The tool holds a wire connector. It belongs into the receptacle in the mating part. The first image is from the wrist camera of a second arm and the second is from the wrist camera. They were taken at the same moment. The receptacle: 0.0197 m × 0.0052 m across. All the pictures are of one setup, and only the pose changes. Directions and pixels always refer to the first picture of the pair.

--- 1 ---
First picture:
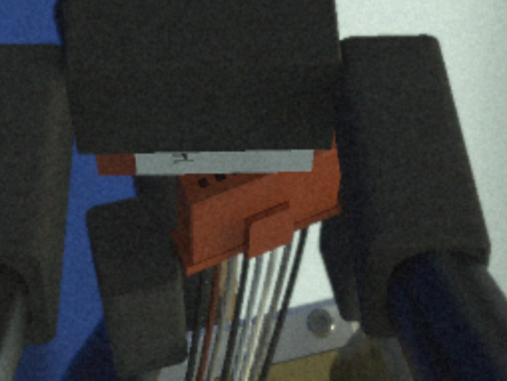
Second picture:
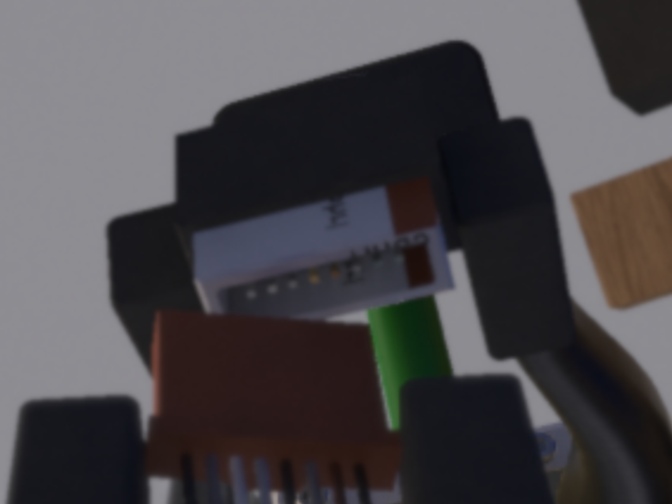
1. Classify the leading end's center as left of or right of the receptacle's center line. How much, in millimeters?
6.2 mm right
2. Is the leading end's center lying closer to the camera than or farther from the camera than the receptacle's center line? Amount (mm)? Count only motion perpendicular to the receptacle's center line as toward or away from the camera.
0.4 mm farther
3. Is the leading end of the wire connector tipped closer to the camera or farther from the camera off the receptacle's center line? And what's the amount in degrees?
0.5° farther
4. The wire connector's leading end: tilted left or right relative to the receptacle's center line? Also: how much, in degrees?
0.6° right
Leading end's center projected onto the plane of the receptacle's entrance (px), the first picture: (261, 139)

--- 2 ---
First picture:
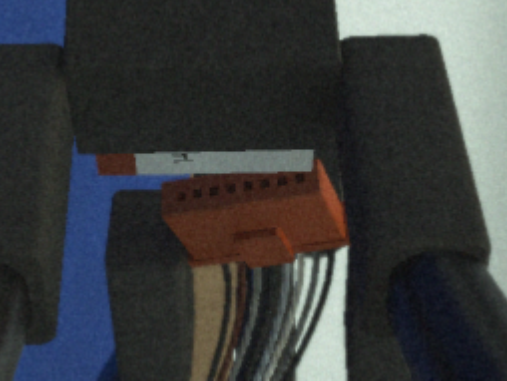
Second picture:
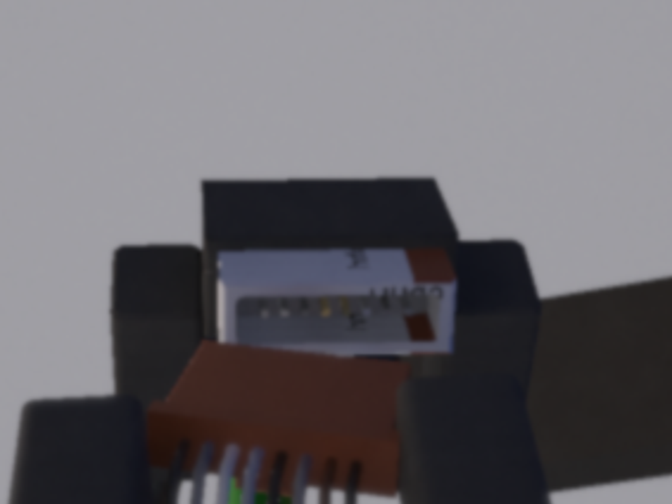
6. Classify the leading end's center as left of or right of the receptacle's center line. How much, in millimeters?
3.9 mm right
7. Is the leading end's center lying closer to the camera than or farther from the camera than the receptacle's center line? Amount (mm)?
0.0 mm
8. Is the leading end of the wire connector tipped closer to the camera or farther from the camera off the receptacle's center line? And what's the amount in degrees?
4.4° closer
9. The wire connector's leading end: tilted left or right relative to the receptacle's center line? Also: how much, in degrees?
14.5° left
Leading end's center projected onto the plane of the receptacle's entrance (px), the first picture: (240, 142)

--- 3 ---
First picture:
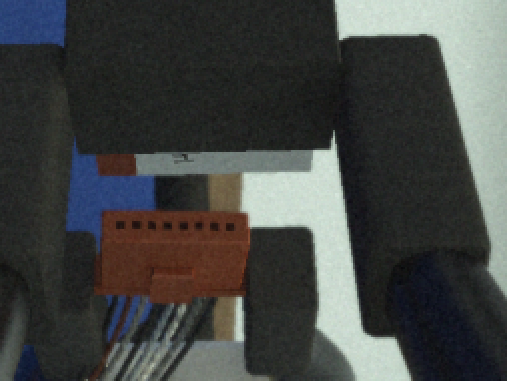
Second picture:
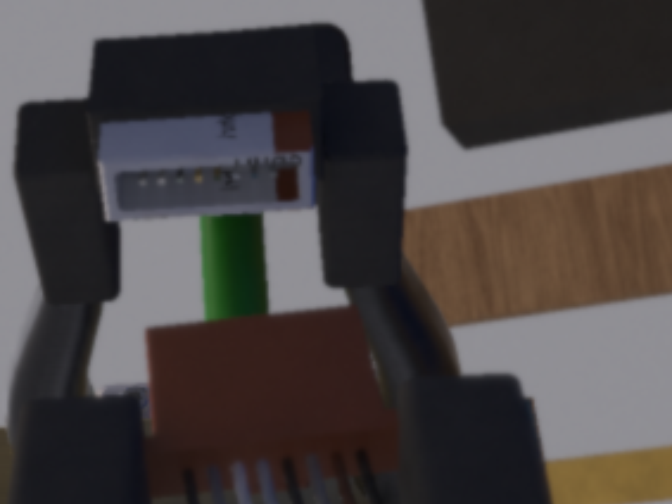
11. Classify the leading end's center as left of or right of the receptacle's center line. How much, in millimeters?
3.9 mm left
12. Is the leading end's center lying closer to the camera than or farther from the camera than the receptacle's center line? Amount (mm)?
4.2 mm farther
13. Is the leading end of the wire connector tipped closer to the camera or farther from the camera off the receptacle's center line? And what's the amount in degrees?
0.1° farther
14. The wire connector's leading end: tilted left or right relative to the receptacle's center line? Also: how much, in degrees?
4.4° right
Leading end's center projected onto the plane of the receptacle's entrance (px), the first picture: (167, 109)

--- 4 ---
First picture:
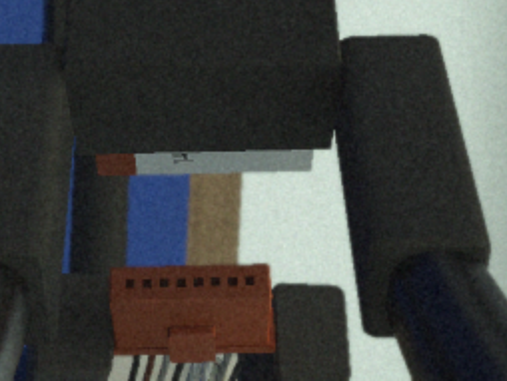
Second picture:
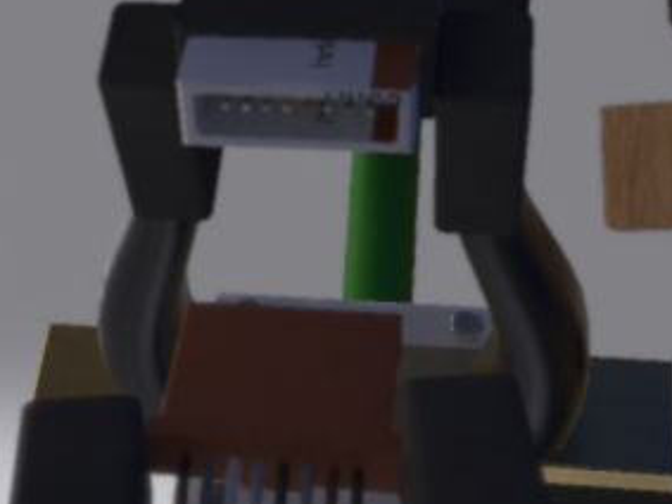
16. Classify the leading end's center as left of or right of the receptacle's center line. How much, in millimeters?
2.2 mm left
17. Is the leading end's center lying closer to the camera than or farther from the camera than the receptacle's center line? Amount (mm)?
7.0 mm closer
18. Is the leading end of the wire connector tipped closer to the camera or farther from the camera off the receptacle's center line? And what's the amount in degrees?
0.0°
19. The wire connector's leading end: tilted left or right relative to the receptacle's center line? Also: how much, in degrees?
0.0°
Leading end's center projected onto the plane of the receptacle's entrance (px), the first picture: (185, 202)

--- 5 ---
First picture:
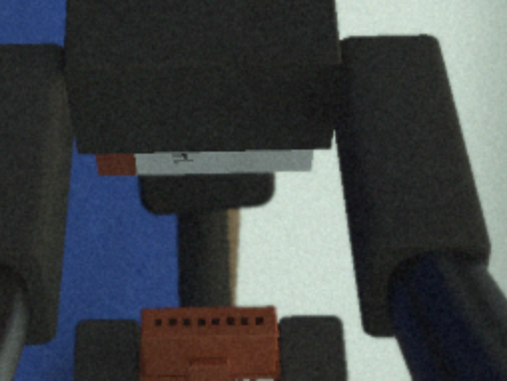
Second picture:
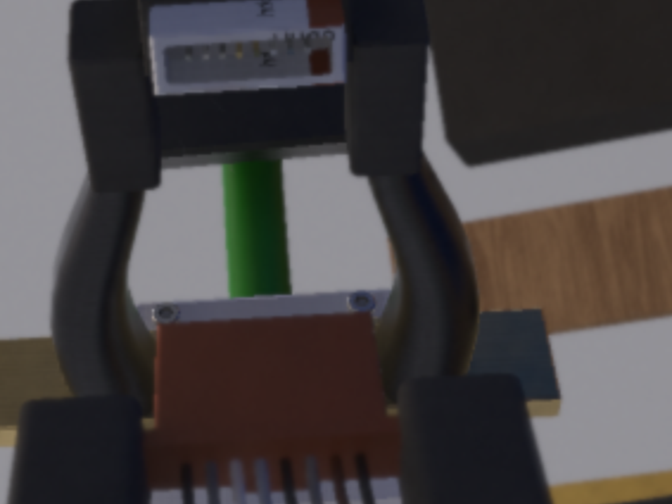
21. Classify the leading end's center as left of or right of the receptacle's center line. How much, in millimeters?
0.0 mm
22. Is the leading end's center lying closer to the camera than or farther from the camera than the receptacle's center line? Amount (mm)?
0.0 mm
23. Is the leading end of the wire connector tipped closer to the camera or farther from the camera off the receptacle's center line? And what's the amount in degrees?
0.0°
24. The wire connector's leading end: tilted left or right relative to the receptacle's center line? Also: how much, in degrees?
0.0°
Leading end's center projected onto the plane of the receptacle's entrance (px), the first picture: (204, 141)
